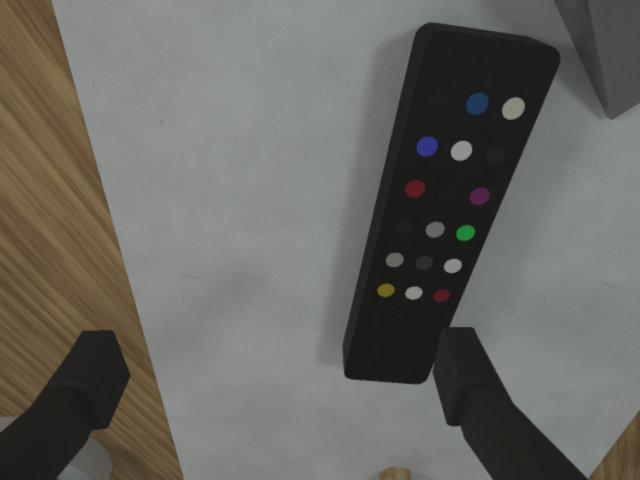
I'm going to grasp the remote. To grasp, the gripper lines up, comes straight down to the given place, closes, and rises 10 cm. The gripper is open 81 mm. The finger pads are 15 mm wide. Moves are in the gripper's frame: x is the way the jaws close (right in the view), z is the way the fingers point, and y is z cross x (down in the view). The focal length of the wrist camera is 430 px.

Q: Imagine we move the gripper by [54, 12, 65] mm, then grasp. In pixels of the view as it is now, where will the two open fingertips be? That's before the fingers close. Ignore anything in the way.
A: [327, 246] and [529, 244]

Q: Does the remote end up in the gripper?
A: Yes

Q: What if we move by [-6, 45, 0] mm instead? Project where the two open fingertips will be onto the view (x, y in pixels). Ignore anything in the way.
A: [142, 450] and [397, 447]

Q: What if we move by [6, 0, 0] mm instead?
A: [145, 353] and [457, 350]

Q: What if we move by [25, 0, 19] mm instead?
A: [230, 301] and [503, 299]

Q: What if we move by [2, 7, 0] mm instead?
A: [139, 371] and [441, 369]

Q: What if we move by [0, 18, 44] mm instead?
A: [179, 293] and [400, 292]

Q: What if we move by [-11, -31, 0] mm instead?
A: [38, 259] and [408, 256]

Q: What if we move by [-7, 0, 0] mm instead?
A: [95, 353] and [408, 351]
